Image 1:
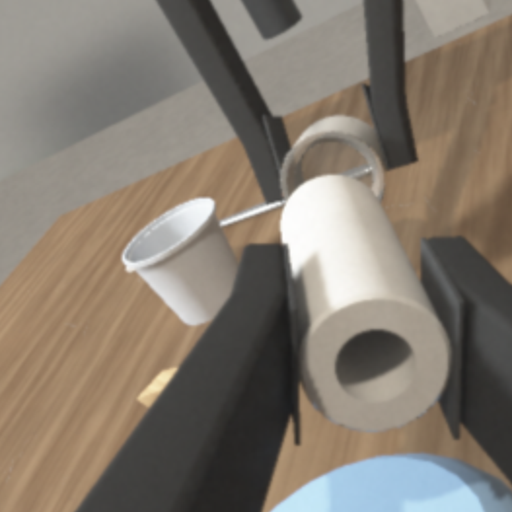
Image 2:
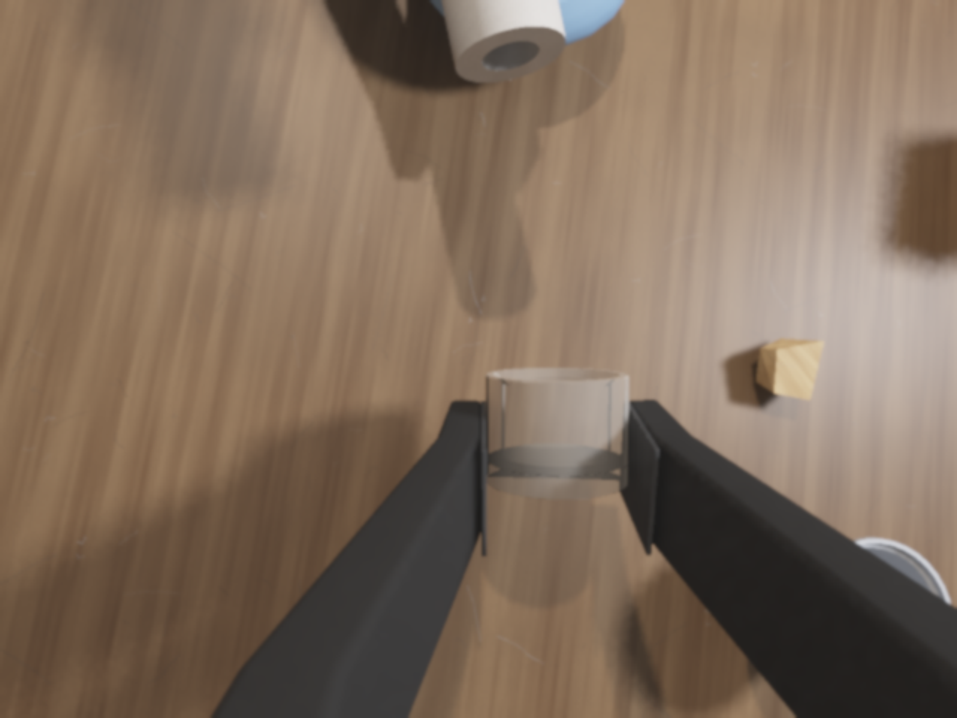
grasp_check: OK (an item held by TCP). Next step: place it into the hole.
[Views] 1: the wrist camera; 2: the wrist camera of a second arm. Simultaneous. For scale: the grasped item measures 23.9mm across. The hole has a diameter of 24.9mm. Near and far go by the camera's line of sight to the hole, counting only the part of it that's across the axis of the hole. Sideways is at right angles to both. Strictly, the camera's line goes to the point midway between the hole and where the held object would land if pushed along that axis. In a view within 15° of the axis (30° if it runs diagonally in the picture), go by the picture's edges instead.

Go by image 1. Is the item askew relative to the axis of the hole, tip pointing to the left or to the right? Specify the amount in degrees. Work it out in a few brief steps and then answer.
Tip at (333, 225)
50 mm back along its center line: (360, 317)
If it were straight, that would be at (299, 313)
The difference has a component of 57.9 px to the right
At about 5.79 px/mm, that's 57.9 / 5.79 = 10.0 mm
Its back end leans asin(10.0 / 50) = 12° that way, so its tip points to the left
=> 12° left
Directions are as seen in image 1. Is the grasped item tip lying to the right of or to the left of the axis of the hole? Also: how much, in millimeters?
4.5 mm right
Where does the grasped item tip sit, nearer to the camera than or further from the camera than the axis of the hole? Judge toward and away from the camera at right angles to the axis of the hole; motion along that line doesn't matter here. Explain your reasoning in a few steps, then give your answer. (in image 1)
Image 1: tip at (333, 225), hole at (332, 182)
Image 2: tip at (510, 56), hole at (556, 373)
Let g be the gap along the axis, d the offset away from image 1's camera, and s the offset to the right in image 1
s ≈ 4.5 mm
In image 1 it looks 8.8 mm out along the axis: 0.29 g + 0.96 d - 0.03 s = 8.8
In image 2 it looks 67.4 mm out along the axis: 1.0 g + 0.08 d + 0.05 s = 67.4
Solving: g = 68.1 mm, d = -11.3 mm
=> nearer
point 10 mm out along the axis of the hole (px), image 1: (328, 191)
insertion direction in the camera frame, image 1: [0.20, -0.26, 0.94]
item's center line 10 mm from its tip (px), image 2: (501, 10)
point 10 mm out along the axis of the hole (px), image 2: (556, 330)
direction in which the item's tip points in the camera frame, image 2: [0.20, 0.98, 0.00]
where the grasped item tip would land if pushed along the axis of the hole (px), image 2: (510, 376)
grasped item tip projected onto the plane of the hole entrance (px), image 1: (359, 155)
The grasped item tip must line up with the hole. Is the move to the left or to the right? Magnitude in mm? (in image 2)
10.1 mm right
